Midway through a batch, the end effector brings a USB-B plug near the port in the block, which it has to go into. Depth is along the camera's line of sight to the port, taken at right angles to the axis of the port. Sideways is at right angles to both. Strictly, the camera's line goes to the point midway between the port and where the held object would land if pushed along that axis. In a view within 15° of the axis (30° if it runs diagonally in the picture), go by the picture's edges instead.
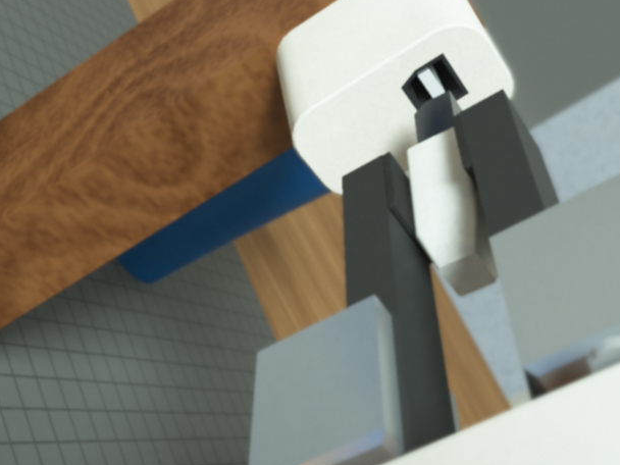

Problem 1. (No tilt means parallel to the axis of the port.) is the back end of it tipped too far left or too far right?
left
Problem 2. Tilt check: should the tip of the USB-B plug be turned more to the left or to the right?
left
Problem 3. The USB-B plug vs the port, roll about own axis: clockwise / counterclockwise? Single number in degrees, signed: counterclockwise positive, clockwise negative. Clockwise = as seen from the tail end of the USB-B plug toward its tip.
0.0
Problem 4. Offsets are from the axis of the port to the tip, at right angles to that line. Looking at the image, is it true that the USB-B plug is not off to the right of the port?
Yes
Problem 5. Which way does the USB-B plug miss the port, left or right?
left
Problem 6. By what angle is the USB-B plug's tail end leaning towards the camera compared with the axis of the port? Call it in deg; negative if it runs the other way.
-0.6
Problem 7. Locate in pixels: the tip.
(440, 115)
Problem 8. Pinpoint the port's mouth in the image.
(433, 87)
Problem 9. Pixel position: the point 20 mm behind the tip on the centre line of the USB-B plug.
(453, 191)
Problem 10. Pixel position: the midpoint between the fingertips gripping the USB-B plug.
(439, 162)
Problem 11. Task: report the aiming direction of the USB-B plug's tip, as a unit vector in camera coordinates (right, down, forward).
[0.01, -0.66, 0.75]
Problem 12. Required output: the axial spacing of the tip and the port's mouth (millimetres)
8
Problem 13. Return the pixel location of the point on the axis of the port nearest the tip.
(444, 112)
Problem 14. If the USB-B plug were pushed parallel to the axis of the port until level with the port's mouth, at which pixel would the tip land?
(429, 90)
